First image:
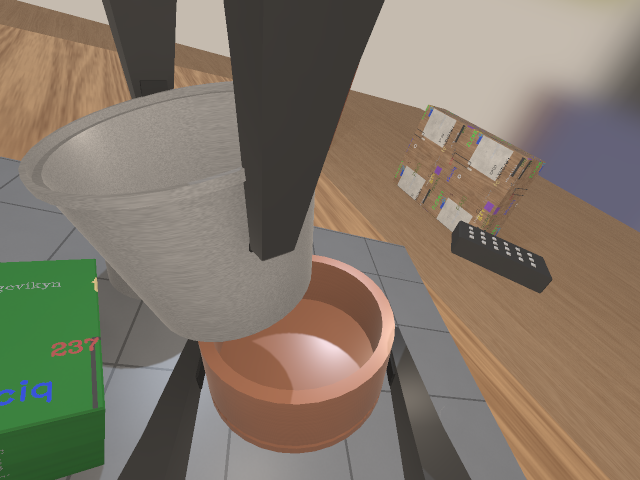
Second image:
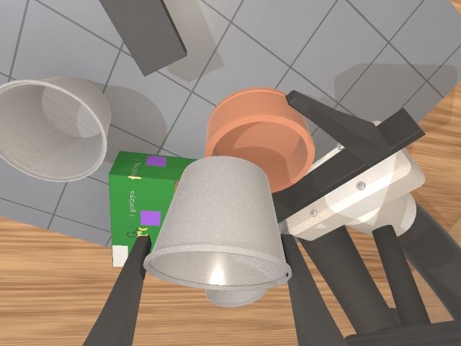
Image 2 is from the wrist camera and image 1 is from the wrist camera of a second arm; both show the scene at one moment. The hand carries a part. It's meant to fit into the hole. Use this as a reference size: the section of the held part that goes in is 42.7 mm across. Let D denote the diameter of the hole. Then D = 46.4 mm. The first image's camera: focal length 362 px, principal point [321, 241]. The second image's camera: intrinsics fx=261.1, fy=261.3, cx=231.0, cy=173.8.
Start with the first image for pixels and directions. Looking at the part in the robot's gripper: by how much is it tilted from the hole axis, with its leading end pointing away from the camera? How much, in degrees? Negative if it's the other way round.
1
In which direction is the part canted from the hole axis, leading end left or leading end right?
right
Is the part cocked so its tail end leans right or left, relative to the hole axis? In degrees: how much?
9 deg left
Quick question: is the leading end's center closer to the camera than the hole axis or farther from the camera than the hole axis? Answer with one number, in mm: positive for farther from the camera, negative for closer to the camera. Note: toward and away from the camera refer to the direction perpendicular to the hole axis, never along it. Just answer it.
9.4
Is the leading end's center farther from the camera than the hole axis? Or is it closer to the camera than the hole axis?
farther
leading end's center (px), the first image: [235, 277]
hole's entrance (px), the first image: [297, 312]
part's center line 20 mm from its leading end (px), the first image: [215, 218]
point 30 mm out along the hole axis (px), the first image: [298, 220]
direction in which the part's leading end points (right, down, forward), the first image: [0.10, 0.78, 0.62]
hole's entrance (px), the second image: [259, 160]
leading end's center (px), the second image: [225, 183]
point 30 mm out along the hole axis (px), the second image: [264, 212]
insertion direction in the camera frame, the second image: [0.00, -0.73, 0.68]
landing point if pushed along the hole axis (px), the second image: [225, 173]
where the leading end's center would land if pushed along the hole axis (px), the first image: [237, 293]
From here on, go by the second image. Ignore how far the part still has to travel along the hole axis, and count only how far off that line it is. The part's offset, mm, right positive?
-17.1 mm
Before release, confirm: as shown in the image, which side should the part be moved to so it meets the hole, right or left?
Right
